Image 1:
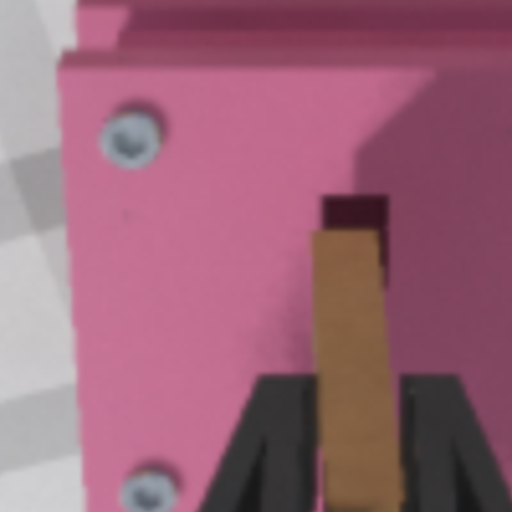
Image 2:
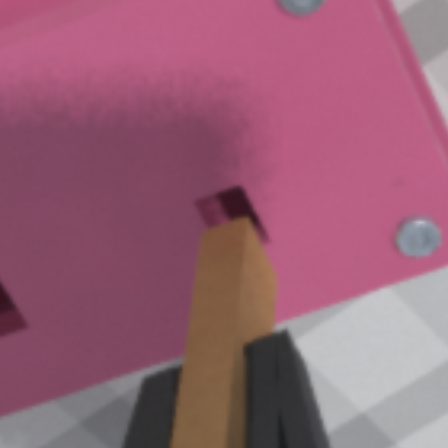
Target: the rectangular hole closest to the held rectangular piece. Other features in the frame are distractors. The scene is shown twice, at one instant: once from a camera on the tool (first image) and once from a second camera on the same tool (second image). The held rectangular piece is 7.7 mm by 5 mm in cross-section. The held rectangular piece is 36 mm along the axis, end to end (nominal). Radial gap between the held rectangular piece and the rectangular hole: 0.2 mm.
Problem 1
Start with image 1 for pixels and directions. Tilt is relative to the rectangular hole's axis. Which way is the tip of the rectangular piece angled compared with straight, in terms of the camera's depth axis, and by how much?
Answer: Toward the camera, 4°
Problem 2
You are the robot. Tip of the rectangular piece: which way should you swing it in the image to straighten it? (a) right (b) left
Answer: a
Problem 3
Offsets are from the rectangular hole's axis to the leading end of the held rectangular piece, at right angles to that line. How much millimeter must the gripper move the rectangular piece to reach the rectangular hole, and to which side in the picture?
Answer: 0.8 mm to the right
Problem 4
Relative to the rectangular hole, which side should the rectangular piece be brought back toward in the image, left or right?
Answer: Right
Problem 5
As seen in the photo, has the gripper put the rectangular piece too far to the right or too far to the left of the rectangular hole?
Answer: It has put it too far to the left.
